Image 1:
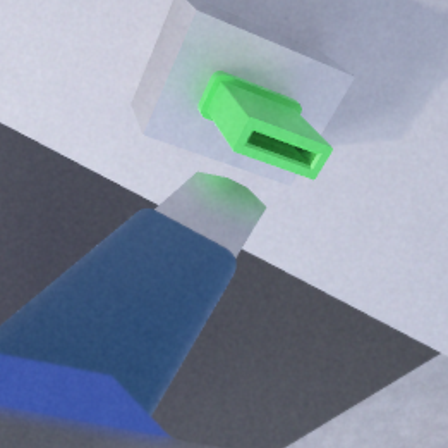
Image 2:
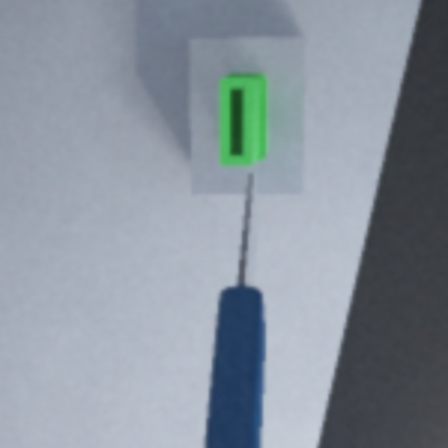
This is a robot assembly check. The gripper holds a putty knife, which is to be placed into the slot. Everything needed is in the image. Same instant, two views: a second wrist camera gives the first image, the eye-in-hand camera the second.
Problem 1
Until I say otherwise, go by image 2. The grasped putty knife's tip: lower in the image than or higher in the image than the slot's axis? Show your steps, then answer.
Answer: Leading end at (255, 182), slot at (236, 121)
Gap along the axis ≈ 18.2 mm
Pushed straight in, it lands at (259, 173)
Its miss has a component of 53.0 px down in the image
Scale that way ≈ 3.15 px/mm
Offset = 53.0 / 3.15 = 16.8 mm
So: Lower
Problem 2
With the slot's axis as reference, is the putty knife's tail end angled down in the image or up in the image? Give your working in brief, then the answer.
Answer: Leading end at (255, 182)
50 mm back along its center line: (243, 311)
If it were straight, that would be at (237, 213)
The difference has a component of 105.1 px down in the image
At about 4.18 px/mm, that's 105.1 / 4.18 = 25.1 mm
Its tail end leans asin(25.1 / 50) = 30° that way, so its leading end points up in the image
So: Down
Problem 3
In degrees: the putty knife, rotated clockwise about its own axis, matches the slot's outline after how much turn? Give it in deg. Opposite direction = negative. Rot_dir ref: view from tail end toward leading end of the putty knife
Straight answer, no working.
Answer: 1
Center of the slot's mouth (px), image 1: (283, 149)
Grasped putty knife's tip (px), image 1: (237, 184)
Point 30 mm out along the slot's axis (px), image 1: (324, 199)
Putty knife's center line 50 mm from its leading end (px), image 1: (182, 248)
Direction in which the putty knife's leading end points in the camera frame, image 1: [0.38, -0.40, 0.83]
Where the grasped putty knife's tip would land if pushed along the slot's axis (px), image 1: (219, 155)
